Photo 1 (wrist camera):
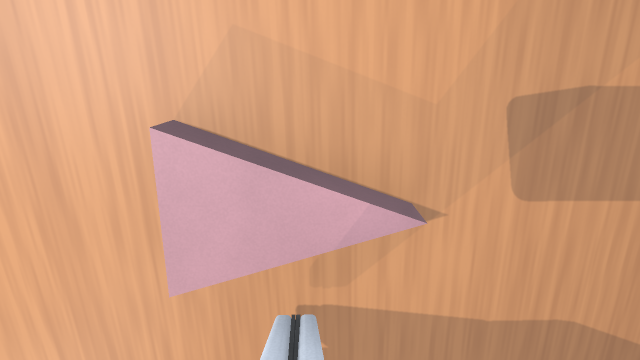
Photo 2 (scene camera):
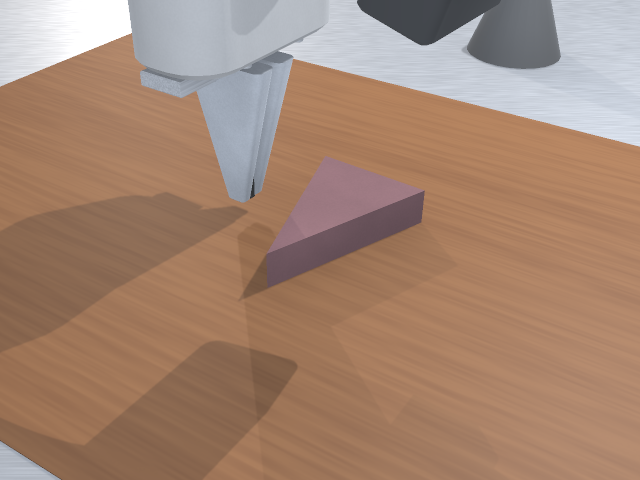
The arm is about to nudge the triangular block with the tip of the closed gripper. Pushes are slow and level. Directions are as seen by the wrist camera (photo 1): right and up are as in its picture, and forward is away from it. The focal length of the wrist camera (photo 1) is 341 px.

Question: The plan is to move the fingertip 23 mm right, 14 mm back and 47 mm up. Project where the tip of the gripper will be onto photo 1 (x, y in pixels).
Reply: (366, 193)

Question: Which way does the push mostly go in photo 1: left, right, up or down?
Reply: up

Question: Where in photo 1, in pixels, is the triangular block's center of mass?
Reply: (255, 209)

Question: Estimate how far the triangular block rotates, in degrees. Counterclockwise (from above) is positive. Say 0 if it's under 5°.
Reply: 25

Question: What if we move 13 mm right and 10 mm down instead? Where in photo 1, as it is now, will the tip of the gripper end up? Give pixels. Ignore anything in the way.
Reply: (332, 352)
